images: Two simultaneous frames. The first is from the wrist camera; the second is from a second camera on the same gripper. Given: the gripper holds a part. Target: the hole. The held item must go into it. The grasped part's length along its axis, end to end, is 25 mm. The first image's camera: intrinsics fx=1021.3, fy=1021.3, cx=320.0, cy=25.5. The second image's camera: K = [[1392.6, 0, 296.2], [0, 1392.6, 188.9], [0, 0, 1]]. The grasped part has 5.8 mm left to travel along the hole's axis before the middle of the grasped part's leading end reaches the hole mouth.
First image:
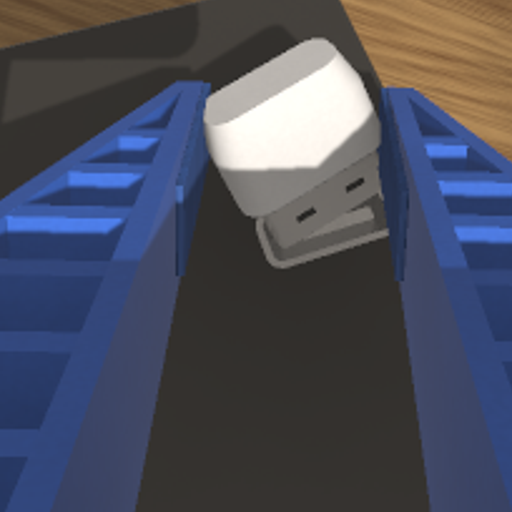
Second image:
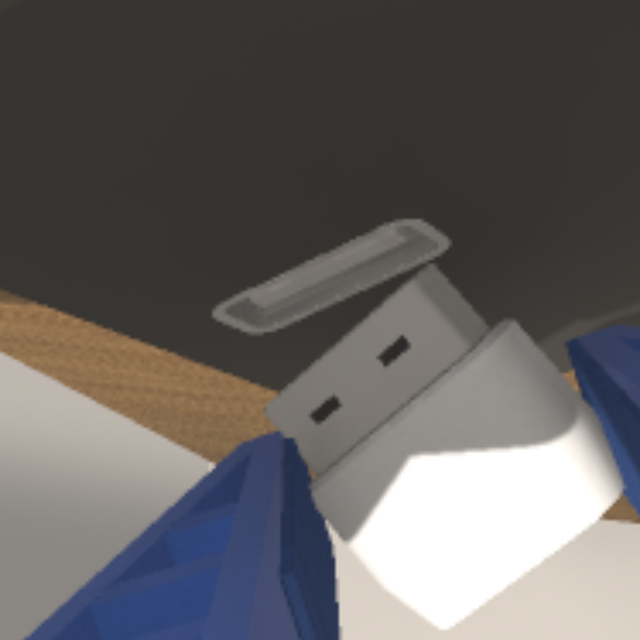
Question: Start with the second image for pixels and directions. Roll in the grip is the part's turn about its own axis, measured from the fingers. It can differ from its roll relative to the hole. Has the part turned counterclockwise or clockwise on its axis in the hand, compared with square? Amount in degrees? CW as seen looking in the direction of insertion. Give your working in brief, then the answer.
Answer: Across its leading end, its midline runs from (273, 400) to (423, 268)
Square in the fingers, that would run from (262, 408) to (428, 264)
So it's rolled about 24° counterclockwise
=> Counterclockwise, 24°

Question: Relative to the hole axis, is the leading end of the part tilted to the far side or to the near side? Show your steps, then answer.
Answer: If it were straight, the part would be seen about 69° from end-on
It's seen about 89° from end-on
Its tail end leans 89 - 69 = 20° to the far side, so its leading end points to the near side
=> Near side

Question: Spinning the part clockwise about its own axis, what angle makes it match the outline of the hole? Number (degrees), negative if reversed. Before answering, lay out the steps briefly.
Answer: Across its leading end, its midline runs from (273, 400) to (423, 268)
Matched to the hole, that would run from (268, 403) to (426, 265)
So it's rolled about 7° counterclockwise
=> 7

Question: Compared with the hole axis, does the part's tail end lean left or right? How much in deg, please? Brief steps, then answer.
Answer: Leading end at (345, 336)
20 mm back along its center line: (493, 508)
If it were straight, that would be at (404, 552)
The difference has a component of 100.8 px right
At about 11.64 px/mm, that's 100.8 / 11.64 = 8.7 mm
Its tail end leans asin(8.7 / 20) = 26° that way, so its leading end points left
=> Right, 26°

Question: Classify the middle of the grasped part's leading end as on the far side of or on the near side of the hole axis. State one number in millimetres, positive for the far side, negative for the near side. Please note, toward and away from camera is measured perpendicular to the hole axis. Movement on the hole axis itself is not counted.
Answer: 0.0
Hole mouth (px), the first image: (327, 223)
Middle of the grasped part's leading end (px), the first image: (329, 205)
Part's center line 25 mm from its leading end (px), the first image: (268, 80)
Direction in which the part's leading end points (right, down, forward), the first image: [0.36, 0.81, 0.46]
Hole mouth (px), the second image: (330, 279)
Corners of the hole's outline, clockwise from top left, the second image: (218, 310), (405, 222), (443, 247), (262, 330)
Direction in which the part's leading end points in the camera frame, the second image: [-0.65, -0.75, 0.12]
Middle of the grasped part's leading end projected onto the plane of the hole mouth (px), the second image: (330, 279)
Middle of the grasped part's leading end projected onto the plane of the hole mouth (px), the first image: (327, 223)

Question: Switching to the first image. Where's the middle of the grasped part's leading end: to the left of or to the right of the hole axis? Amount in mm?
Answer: 0.0 mm
